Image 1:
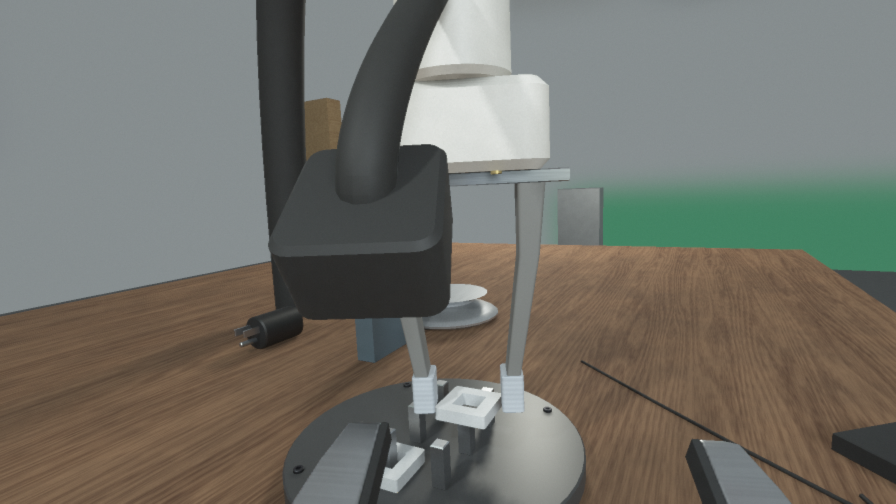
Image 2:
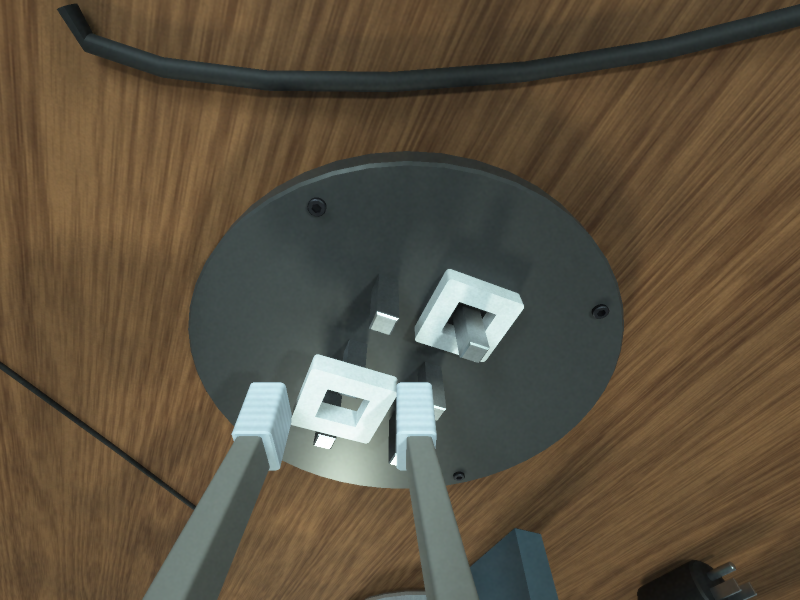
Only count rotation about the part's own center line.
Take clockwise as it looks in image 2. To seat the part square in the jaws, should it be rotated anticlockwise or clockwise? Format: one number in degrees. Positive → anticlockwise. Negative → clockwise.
22
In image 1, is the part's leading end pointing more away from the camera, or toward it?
away
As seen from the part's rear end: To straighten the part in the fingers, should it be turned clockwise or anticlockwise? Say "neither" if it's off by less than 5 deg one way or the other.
anticlockwise
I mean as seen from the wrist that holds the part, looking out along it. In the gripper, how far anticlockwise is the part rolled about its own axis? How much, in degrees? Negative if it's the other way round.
-22
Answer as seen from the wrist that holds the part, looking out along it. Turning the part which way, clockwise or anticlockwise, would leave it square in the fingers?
anticlockwise
